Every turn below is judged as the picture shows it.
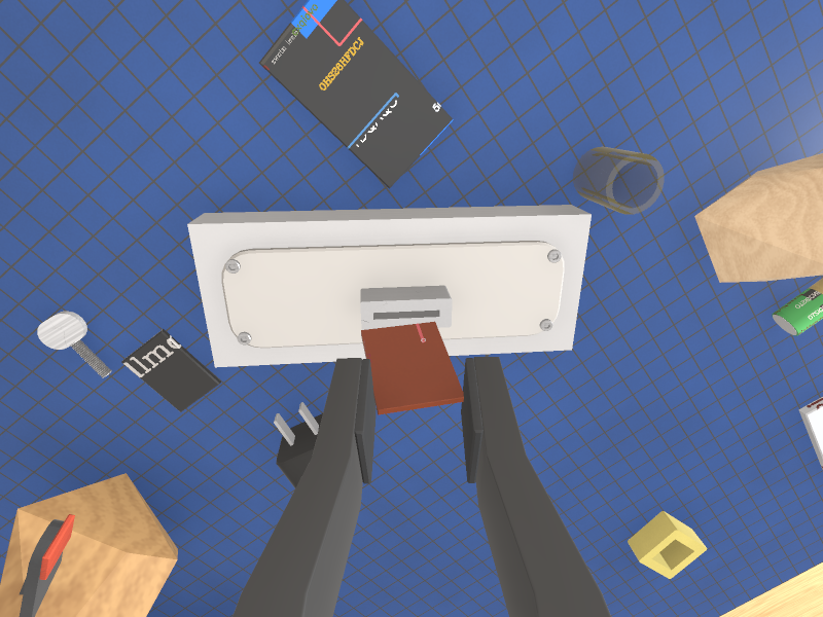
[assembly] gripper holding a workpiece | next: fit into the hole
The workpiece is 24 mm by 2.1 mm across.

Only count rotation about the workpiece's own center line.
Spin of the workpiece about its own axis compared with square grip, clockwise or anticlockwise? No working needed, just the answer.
Clockwise
